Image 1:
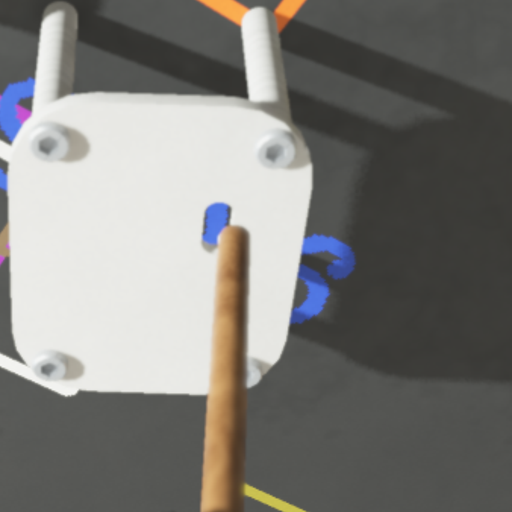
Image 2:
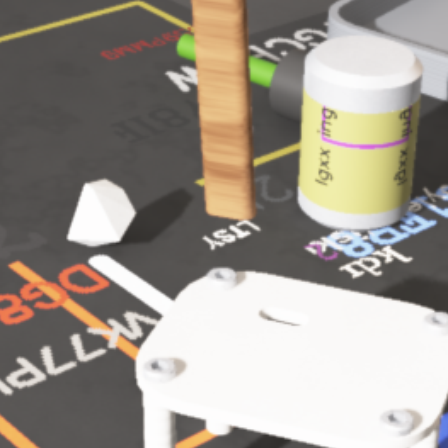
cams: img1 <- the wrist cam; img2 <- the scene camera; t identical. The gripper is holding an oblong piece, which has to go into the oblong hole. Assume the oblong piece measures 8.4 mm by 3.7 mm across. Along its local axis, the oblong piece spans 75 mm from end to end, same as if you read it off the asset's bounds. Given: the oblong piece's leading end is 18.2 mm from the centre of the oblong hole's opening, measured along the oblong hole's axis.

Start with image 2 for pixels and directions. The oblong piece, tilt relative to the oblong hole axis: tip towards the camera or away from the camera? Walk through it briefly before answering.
Tip at [231, 211]
30 mm back along its center line: [221, 43]
If it were straight, that would be at [234, 38]
The difference has a component of 5.0 px towards the camera
At about 2.64 px/mm, that's 5.0 / 2.64 = 1.9 mm
Its rear end leans asin(1.9 / 30) = 4° that way, so its tip points away from the camera
=> away
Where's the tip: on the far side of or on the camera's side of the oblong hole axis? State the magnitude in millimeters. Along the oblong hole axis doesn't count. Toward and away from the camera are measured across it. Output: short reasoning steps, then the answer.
Image 2: tip at [231, 211], oblong hole at [283, 316]
Image 1: tip at [233, 253], oblong hole at [217, 228]
Let g be the gap along the axis, d the offset away from image 2's camera, and s the offset to the right in image 2
s ≈ -9.2 mm
In image 2 it looks 16.8 mm out along the axis: 0.83 g + 0.55 d + 0.01 s = 16.8
In image 1 it looks 1.7 mm across the axis (right is positive): 0.99 d + 0.17 s = 1.7
Solving: g = 18.2 mm, d = 3.3 mm
=> 3.3 mm to the far side
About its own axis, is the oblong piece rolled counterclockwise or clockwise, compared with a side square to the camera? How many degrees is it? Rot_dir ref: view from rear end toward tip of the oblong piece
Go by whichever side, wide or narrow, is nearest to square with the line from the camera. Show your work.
Across its tip, its midline runs from [207, 207] to [255, 215]
Square to the camera, that would run from [205, 212] to [256, 210]
So it's rolled about 22° clockwise
=> 22° clockwise
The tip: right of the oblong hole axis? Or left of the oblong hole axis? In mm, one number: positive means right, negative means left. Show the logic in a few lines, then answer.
Tip at [231, 211], oblong hole at [283, 316]
Gap along the axis ≈ 18.2 mm
Pushed straight in, it lands at [229, 304]
Its miss has a component of 54.0 px left
Scale that way ≈ 5.9 px/mm
Offset = 54.0 / 5.9 = 9.2 mm
=> -9.2
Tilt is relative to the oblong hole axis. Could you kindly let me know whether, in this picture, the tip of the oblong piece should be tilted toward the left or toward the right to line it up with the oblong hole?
The tip should be tilted toward the left.
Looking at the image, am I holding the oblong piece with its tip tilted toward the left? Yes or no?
No
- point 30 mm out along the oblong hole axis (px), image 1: [227, 380]
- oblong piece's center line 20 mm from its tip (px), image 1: [228, 360]
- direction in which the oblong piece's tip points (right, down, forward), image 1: [0.11, -0.68, 0.73]
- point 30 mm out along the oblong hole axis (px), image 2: [290, 158]
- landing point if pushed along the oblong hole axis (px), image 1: [226, 167]
